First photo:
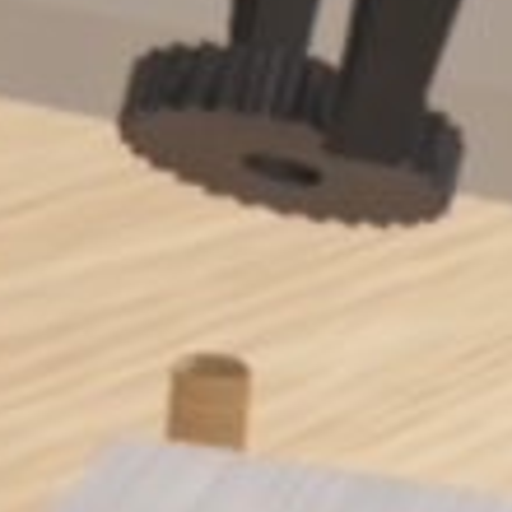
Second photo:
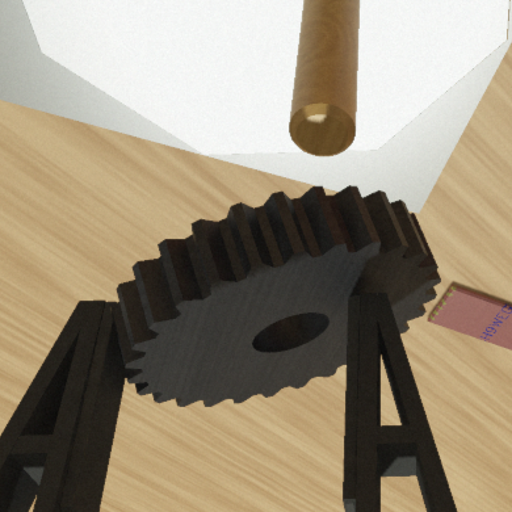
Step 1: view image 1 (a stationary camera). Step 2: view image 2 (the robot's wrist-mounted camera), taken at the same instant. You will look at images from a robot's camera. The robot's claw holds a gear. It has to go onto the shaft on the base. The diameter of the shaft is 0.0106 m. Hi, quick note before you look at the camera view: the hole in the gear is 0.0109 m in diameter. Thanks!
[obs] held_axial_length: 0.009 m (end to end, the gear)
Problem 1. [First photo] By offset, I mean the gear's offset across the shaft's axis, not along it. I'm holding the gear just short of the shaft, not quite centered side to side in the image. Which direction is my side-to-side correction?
Leftward.
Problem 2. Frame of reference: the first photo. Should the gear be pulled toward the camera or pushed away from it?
pushed
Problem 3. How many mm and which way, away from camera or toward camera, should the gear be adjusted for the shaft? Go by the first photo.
4 mm away from the camera.
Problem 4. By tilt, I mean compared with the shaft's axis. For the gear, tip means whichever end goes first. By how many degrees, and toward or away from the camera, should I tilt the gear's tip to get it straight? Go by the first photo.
25 degrees, away from the camera.
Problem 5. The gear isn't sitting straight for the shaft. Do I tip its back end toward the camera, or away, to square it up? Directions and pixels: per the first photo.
Toward
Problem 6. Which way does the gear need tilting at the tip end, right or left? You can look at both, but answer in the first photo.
Right
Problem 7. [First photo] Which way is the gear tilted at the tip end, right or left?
Left
